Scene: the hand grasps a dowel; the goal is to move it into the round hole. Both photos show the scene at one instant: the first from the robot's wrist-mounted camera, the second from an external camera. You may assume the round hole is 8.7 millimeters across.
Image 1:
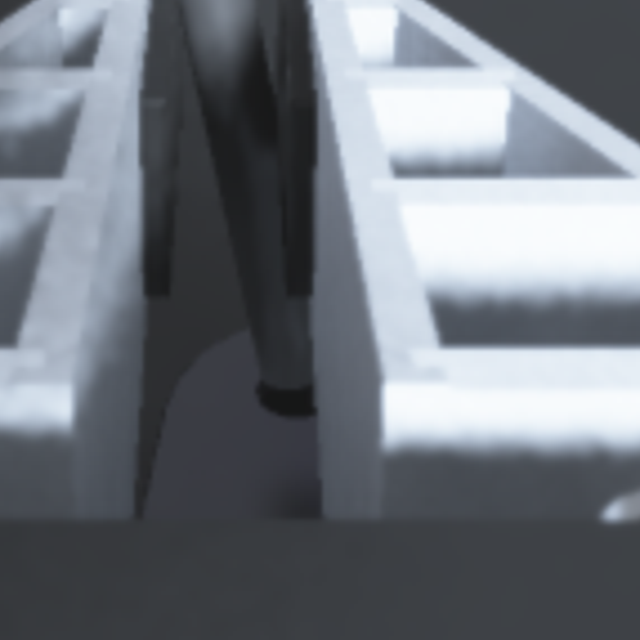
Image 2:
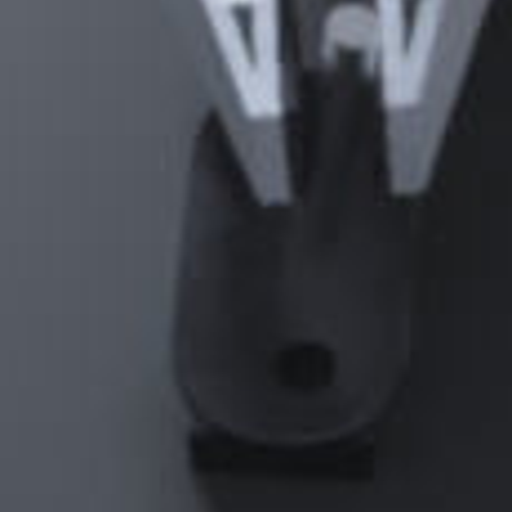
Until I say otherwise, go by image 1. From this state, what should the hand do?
Tilt the dowel's top 7° right, pivoting on its tip. Move the dowel 7.1 mm to the far side. Then push it straight in.
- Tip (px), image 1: [294, 365]
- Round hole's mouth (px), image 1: [297, 389]
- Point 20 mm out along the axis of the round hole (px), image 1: [286, 223]
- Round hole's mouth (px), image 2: [305, 366]
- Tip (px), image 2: [304, 286]
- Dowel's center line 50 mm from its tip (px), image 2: [351, 39]
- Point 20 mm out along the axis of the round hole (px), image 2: [305, 277]
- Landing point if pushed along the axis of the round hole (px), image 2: [305, 324]
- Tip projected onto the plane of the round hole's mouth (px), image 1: [298, 437]
